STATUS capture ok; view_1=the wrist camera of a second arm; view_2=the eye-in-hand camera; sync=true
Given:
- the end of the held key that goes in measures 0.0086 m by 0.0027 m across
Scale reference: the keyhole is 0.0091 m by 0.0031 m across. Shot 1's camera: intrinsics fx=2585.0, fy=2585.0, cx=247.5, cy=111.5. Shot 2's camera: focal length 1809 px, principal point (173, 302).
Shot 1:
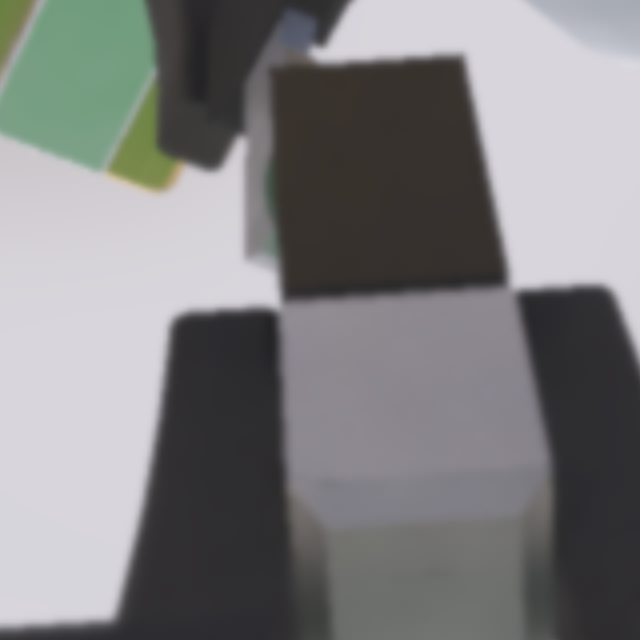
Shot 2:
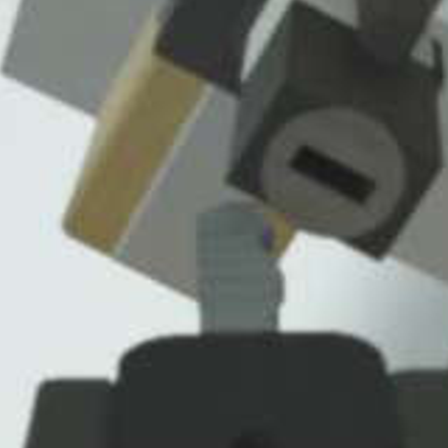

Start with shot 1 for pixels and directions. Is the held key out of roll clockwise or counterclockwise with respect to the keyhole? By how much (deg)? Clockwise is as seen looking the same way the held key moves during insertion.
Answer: counterclockwise, 29 deg
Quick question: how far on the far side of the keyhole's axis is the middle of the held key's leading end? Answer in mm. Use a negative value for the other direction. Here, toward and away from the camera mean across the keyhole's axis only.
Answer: 7
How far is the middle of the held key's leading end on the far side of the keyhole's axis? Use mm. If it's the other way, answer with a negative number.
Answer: 7
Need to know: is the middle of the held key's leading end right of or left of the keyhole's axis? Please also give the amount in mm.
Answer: left, 6 mm
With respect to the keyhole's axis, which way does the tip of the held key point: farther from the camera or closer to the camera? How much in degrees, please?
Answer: farther, 5 deg
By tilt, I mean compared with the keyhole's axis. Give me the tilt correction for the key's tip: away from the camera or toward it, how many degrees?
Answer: Toward the camera, 5°
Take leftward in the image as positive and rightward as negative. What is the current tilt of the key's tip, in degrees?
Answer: 2°
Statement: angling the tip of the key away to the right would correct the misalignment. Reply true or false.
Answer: true
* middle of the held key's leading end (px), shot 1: (285, 245)
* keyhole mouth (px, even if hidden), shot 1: (373, 186)
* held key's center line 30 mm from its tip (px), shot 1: (284, 32)
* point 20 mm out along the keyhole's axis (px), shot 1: (358, 59)
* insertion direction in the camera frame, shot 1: [0.01, 0.44, -0.90]
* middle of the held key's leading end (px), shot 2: (238, 213)
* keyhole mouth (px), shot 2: (333, 174)
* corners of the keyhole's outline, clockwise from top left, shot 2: (302, 142), (379, 182), (363, 206), (287, 166)
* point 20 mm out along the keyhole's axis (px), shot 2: (329, 259)
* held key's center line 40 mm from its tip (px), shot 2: (254, 424)
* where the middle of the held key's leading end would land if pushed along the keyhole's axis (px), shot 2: (241, 190)
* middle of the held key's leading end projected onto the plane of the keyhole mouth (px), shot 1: (288, 288)
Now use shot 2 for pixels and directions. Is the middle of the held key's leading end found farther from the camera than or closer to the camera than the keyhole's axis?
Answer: farther
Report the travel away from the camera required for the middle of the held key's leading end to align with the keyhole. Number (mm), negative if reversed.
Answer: -3
